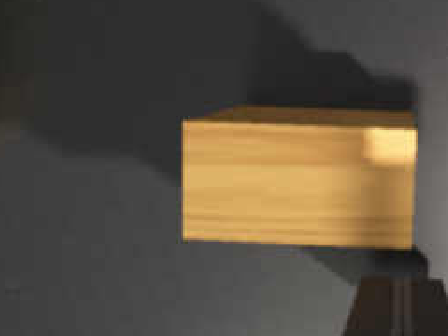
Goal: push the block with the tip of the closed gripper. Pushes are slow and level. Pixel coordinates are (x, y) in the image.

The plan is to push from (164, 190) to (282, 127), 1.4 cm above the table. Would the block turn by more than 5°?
Yes.
